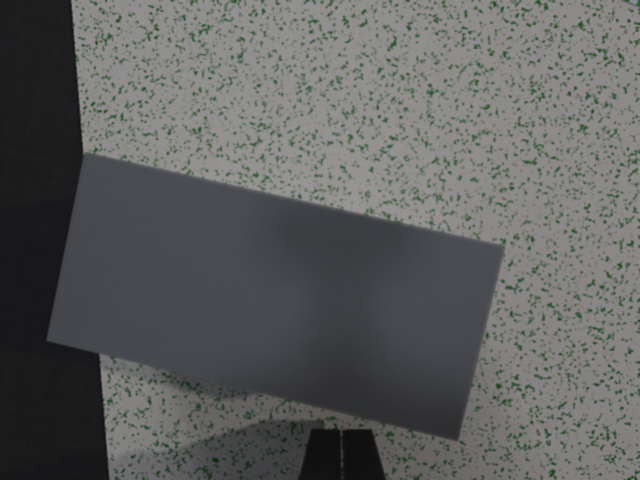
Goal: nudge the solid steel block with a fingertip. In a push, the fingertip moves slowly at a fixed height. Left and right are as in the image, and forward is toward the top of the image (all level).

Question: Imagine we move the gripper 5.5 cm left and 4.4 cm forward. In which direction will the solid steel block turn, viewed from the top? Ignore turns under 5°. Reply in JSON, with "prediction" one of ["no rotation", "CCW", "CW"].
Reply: {"prediction": "CW"}

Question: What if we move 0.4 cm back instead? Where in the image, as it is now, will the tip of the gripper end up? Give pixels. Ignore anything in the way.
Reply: (342, 475)
